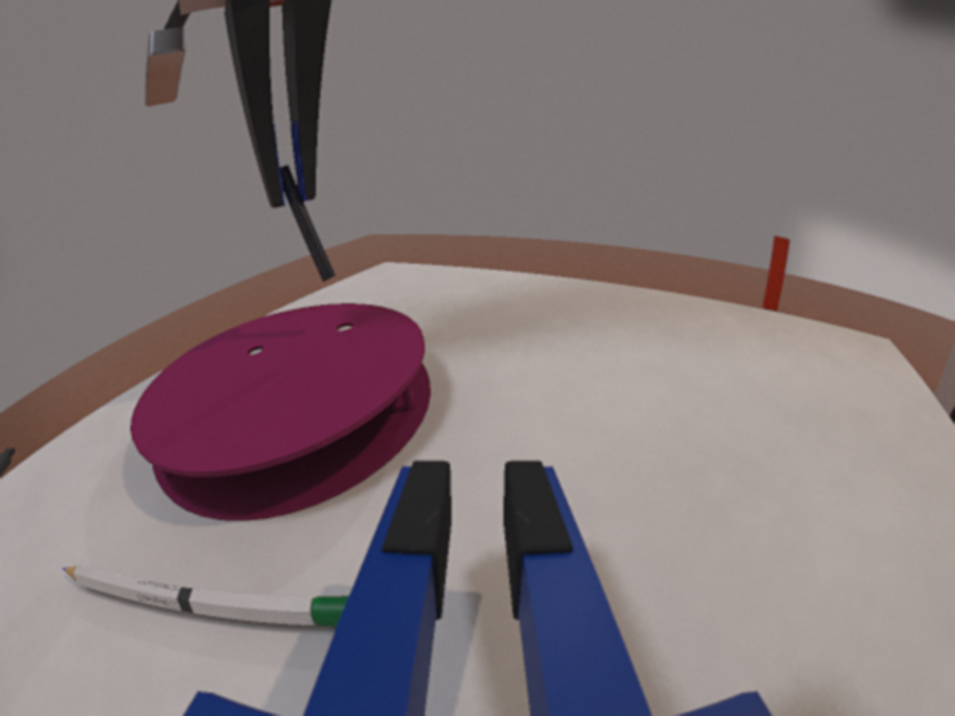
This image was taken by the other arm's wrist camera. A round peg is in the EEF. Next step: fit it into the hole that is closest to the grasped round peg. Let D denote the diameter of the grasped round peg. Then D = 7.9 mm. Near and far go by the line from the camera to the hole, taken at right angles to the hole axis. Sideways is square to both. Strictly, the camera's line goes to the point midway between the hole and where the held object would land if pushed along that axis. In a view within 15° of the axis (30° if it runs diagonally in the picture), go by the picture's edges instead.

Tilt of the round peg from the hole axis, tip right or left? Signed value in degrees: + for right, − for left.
14

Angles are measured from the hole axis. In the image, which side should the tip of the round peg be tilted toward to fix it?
Left

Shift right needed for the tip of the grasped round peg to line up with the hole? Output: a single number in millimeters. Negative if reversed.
2.8

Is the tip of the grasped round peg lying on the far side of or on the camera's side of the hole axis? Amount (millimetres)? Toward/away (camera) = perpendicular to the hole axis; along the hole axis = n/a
Hard to tell from this view: probably between 8.0 mm to the camera's side and 3.0 mm to the far side. I'd look again from closer, or from another side.

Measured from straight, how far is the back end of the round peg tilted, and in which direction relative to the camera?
17°, away from the camera
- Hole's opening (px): (344, 326)
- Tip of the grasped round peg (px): (329, 278)
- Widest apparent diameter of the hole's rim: 18 px
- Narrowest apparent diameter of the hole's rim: 7 px

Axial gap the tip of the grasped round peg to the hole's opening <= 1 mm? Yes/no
No
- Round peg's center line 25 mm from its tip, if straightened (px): (321, 232)
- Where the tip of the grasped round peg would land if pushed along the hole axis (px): (339, 327)
